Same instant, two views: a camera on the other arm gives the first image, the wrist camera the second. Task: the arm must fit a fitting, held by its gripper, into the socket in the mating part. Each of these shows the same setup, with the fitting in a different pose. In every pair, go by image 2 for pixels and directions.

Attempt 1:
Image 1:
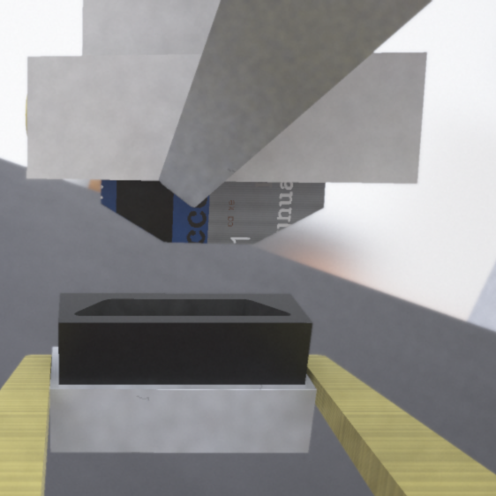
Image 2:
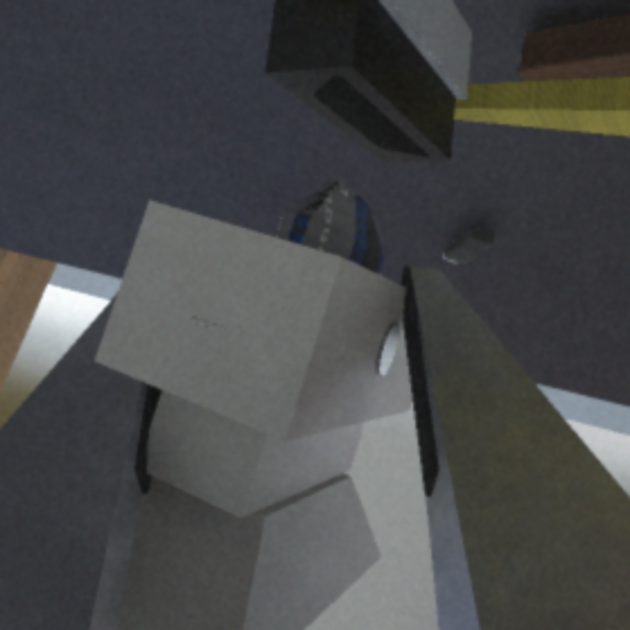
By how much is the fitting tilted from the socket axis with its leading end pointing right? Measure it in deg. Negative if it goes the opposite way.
11

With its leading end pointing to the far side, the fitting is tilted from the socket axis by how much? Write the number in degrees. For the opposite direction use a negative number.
-4

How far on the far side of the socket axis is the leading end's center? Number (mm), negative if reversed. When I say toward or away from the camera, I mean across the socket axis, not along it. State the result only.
-4

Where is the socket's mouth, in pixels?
x=370, y=123

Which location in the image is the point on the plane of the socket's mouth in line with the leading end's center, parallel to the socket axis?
x=355, y=114

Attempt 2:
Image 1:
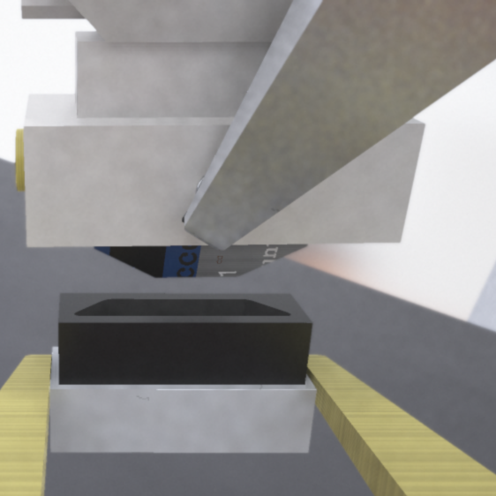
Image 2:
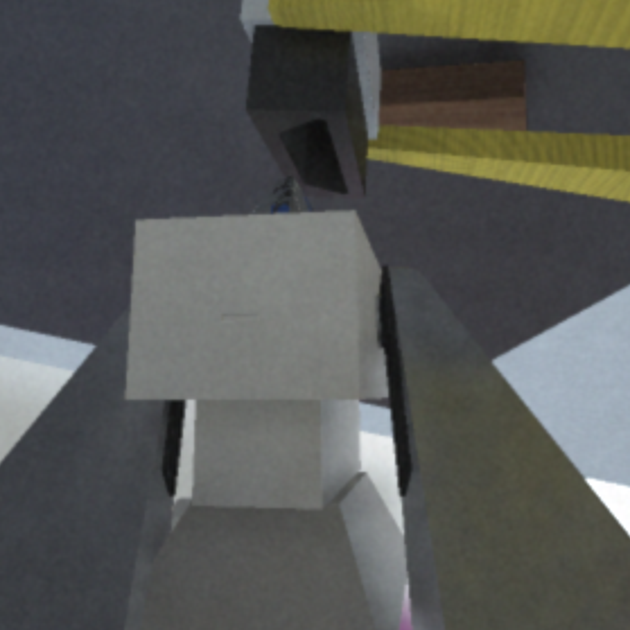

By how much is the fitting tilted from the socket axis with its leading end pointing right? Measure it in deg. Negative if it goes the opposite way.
-5

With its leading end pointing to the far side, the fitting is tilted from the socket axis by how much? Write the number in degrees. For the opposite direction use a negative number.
1

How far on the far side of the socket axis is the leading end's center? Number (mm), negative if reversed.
-2

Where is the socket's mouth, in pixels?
x=315, y=162

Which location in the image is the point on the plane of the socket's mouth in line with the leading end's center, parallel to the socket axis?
x=295, y=155
